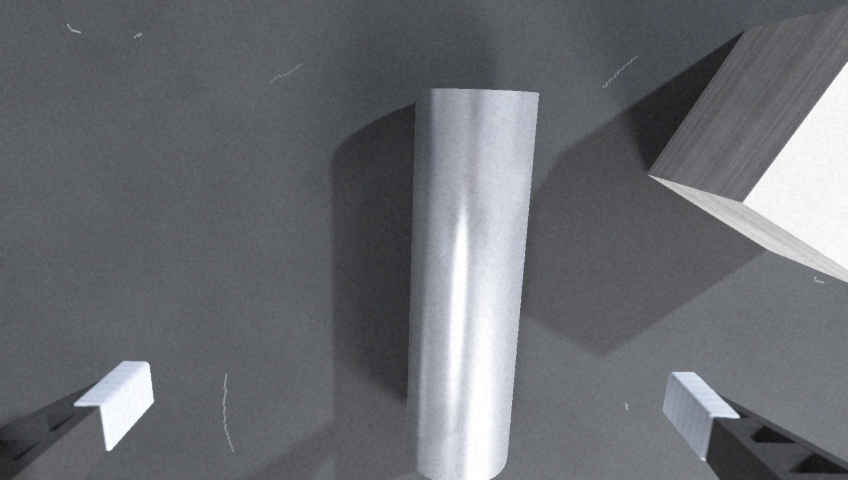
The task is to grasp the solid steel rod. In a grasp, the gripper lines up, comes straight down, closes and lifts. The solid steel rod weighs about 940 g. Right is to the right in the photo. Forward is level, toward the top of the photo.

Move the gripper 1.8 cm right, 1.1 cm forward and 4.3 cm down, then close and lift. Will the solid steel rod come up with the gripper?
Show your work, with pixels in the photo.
Open fingertips: [284, 267] and [660, 276]
Their height above the table: 3.3 cm
Way in: clear.
The fingers overlap it by 0.3 cm from their tips.
They meet a corner or a slope.
That's too steep for friction to hold.
Answer: No
